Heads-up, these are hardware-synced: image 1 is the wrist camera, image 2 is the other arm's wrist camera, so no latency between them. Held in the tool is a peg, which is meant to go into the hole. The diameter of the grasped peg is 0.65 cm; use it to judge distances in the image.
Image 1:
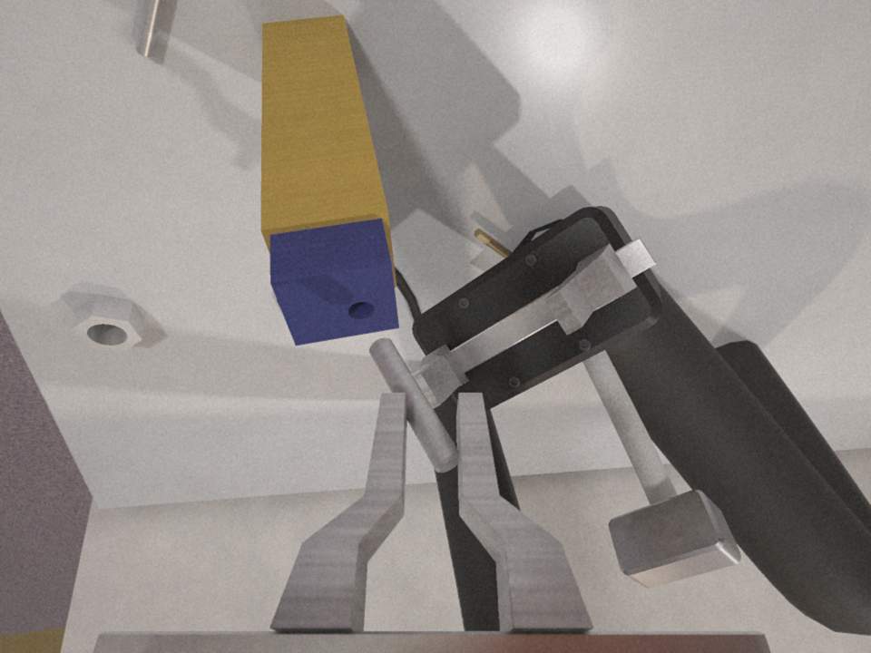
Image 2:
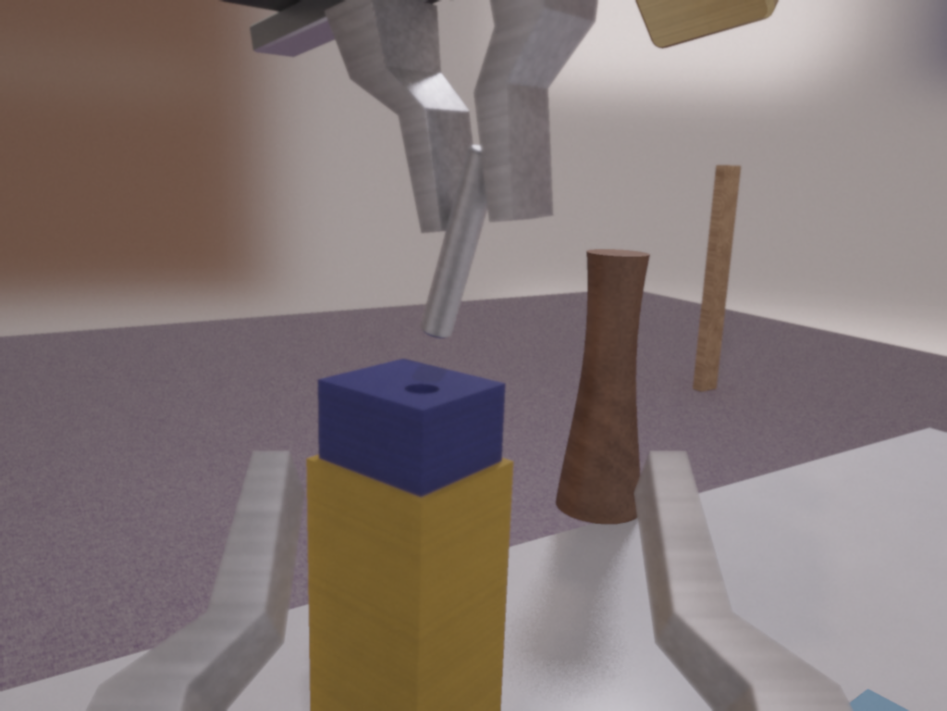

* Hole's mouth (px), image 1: (361, 310)
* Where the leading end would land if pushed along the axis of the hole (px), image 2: (433, 392)
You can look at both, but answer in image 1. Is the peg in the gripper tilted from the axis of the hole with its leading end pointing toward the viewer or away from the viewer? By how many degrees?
Away, 1°
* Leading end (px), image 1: (379, 345)
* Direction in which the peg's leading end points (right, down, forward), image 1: [-0.47, -0.69, 0.56]
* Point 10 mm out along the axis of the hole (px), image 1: (365, 339)
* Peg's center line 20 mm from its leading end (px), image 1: (414, 405)
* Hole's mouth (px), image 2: (421, 388)
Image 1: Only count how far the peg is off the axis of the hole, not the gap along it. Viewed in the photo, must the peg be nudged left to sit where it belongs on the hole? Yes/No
Yes
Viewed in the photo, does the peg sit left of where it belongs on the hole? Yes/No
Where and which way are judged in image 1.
No
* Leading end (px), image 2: (435, 332)
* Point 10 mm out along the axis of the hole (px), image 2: (422, 341)
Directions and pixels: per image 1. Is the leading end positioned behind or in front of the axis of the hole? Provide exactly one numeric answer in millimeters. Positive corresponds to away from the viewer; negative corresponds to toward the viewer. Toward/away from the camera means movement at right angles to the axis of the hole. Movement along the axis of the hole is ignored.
0.0
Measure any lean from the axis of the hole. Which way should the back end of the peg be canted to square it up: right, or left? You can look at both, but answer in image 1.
It should be canted left.
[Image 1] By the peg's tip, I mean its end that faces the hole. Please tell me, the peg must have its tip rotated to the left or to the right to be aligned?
To the right.
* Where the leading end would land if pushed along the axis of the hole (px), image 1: (373, 309)
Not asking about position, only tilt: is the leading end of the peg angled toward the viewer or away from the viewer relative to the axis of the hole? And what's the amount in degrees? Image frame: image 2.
Away, 11°
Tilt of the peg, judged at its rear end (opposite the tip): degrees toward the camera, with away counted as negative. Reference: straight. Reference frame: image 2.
11°
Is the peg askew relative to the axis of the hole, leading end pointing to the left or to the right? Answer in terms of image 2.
Left
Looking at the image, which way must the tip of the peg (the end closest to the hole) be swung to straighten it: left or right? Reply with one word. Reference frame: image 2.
right
